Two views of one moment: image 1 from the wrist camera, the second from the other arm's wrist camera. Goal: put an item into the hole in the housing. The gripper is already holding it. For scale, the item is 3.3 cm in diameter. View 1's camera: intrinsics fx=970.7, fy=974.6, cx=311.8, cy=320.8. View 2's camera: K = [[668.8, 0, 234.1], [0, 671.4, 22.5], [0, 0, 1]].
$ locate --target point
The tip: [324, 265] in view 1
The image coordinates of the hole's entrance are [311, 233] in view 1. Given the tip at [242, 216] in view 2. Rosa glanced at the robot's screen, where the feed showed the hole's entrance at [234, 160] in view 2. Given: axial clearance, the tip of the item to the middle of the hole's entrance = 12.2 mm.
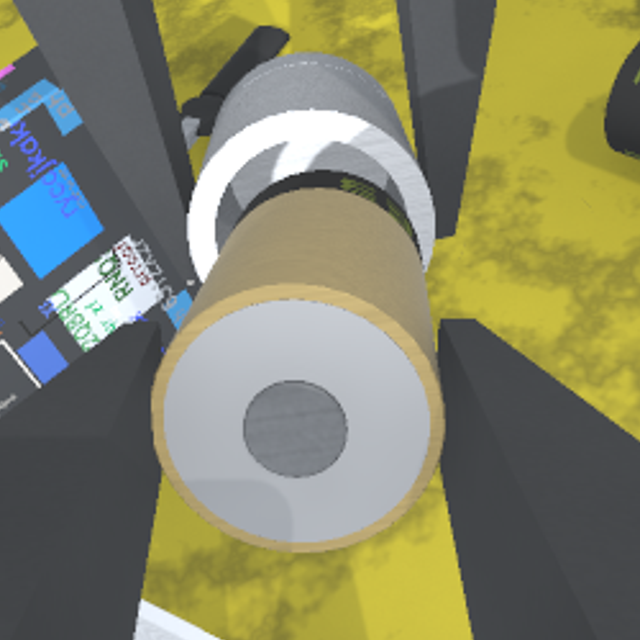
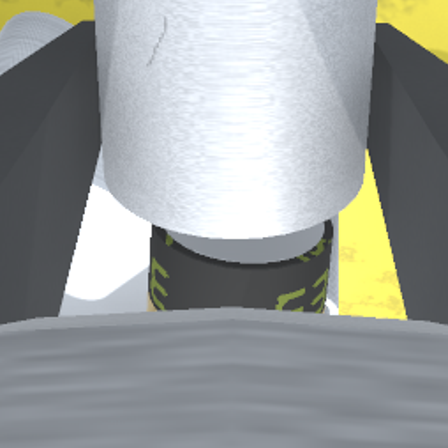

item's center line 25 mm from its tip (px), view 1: [315, 316]
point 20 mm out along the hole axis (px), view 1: [313, 276]
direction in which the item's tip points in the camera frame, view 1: [0.06, -0.34, 0.94]
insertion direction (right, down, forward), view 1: [-0.02, -0.42, 0.91]
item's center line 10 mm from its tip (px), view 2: [238, 266]
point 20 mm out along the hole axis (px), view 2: [233, 258]
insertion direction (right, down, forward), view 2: [0.01, -0.95, -0.30]
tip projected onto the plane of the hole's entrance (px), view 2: [243, 156]
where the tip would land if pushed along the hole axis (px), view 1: [322, 240]

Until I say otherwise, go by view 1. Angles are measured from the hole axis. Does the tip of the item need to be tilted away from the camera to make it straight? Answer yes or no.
no

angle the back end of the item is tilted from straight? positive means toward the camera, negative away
+5°

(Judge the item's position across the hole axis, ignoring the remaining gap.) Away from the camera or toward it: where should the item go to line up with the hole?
Toward it

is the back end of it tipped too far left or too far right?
left

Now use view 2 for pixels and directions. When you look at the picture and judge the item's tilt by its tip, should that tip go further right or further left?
The tip should go further left.
